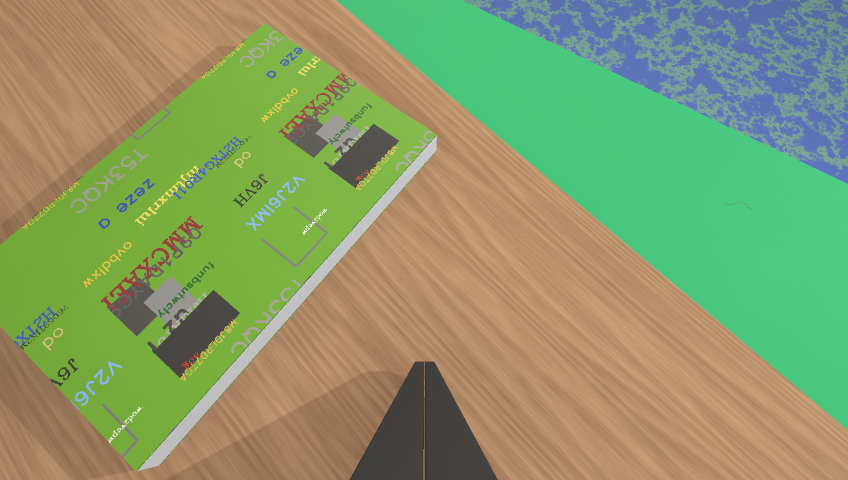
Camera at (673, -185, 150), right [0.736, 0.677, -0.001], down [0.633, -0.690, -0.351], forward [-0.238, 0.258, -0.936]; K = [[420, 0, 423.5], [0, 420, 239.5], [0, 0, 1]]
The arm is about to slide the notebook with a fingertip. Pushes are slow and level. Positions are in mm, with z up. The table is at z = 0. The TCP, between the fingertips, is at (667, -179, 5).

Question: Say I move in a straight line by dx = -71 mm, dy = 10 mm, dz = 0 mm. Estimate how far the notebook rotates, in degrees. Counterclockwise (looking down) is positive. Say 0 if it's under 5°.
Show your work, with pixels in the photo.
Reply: The push goes from (424, 371) to (303, 219).
In the photo, it goes mostly up.
The center of mass is at (220, 209).
The push's line passes right of the center of mass.
Pushing up, right of the center of mass, turns it counterclockwise.
Answer: 11
